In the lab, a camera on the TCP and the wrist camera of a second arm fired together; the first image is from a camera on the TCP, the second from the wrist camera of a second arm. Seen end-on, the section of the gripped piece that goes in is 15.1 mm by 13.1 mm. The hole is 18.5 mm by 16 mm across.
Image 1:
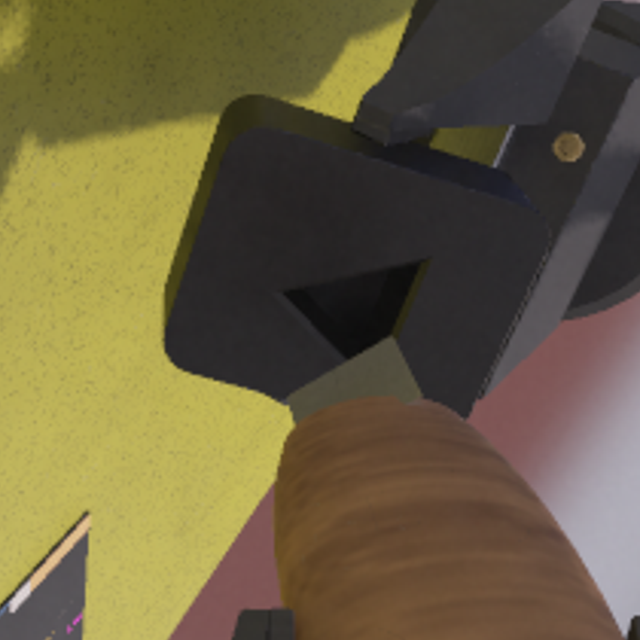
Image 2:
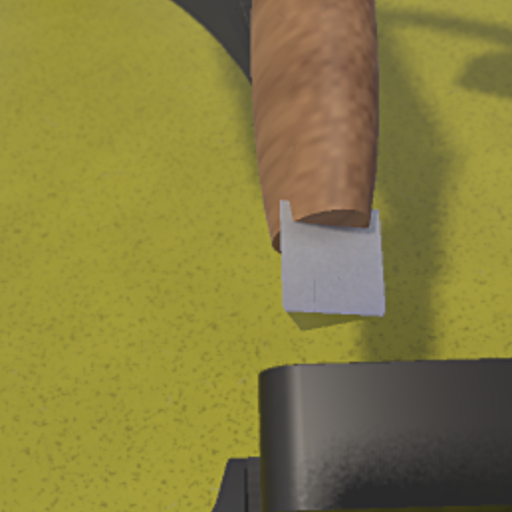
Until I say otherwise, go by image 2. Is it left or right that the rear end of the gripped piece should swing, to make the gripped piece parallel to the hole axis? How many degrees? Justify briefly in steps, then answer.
Tip at (323, 319)
50 mm back along its center line: (309, 8)
If it were straight, that would be at (307, 20)
The difference has a component of 2.8 px right
At about 6.36 px/mm, that's 2.8 / 6.36 = 0.4 mm
Its rear end leans asin(0.4 / 50) = 0° that way
So: 0 degrees

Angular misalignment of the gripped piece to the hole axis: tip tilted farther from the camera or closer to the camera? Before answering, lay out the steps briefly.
Tip at (323, 319)
50 mm back along its center line: (309, 8)
If it were straight, that would be at (307, 20)
The difference has a component of 12.3 px closer to the camera
At about 4.07 px/mm, that's 12.3 / 4.07 = 3.0 mm
Its rear end leans asin(3.0 / 50) = 3° that way, so its tip points farther from the camera
So: Farther

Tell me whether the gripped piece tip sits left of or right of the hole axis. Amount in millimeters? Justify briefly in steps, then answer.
Tip at (323, 319), hole at (367, 393)
Gap along the axis ≈ 10.7 mm
Pushed straight in, it lands at (326, 394)
Its miss has a component of 40.2 px left
Scale that way ≈ 7.36 px/mm
Offset = 40.2 / 7.36 = 5.5 mm
So: Left, 5.5 mm

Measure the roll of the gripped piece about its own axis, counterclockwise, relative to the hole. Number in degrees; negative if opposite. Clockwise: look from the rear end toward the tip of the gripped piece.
20

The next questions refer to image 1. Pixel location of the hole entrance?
(358, 316)

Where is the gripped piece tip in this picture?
(354, 390)

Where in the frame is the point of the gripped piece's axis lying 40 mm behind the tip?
(434, 590)

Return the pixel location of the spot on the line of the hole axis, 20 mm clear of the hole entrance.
(381, 387)

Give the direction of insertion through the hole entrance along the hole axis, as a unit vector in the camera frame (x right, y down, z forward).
[-0.02, -0.45, 0.89]

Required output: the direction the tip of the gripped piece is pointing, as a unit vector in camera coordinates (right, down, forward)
[-0.08, -0.46, 0.88]

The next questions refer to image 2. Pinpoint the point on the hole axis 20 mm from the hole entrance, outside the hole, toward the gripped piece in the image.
(357, 256)

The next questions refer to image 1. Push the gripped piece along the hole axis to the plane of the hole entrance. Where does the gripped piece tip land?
(344, 353)

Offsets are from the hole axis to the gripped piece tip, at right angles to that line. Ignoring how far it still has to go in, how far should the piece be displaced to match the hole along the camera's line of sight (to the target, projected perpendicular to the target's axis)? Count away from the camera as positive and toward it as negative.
-4.5 mm

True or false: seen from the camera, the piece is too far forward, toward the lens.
False
